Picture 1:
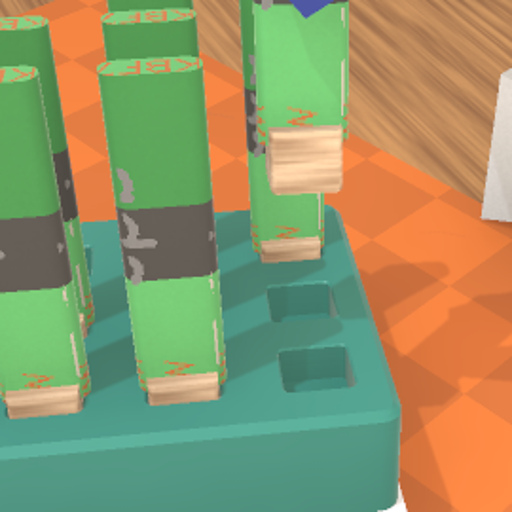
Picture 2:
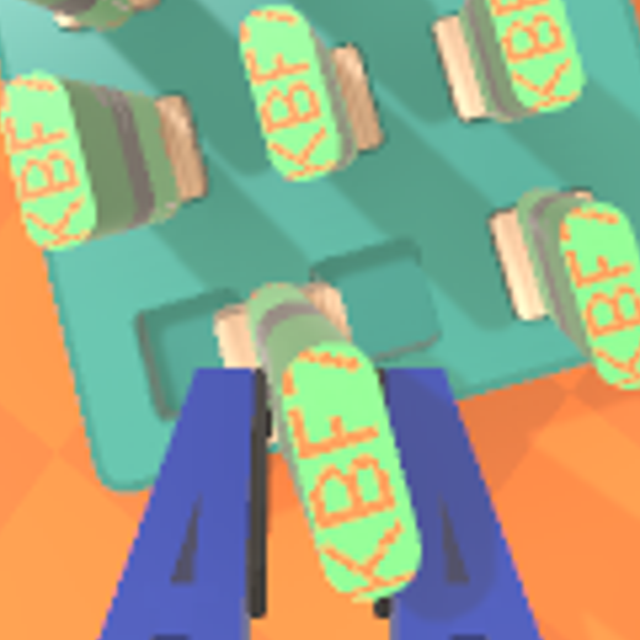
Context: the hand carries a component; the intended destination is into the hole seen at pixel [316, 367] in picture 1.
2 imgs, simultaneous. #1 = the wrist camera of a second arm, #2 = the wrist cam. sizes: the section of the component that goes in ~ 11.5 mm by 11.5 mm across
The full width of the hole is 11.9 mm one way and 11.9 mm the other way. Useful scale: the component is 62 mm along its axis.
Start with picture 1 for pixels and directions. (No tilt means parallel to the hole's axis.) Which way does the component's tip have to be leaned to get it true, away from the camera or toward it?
Away
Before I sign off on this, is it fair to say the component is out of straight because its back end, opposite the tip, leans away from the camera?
Yes
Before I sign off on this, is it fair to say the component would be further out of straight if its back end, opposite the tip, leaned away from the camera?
Yes
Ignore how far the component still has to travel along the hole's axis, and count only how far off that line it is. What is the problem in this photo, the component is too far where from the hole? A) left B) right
A
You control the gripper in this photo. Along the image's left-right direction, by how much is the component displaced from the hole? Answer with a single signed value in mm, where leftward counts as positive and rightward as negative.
+1.5 mm
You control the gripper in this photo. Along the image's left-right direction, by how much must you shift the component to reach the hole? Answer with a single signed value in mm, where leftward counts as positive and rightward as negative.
-1.5 mm
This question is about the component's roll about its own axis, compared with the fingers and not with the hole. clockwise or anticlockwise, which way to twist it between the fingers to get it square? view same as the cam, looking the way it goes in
clockwise
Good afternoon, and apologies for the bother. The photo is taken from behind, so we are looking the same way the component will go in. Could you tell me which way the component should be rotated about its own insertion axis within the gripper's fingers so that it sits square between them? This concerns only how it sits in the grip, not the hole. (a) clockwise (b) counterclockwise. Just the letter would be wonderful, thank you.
a
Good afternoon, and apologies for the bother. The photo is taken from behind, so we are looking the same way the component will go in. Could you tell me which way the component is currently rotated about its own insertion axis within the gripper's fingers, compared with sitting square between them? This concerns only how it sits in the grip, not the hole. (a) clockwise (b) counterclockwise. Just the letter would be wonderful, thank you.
b
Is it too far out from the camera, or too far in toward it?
Too far out from the camera, 12.2 mm.
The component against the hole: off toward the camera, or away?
away
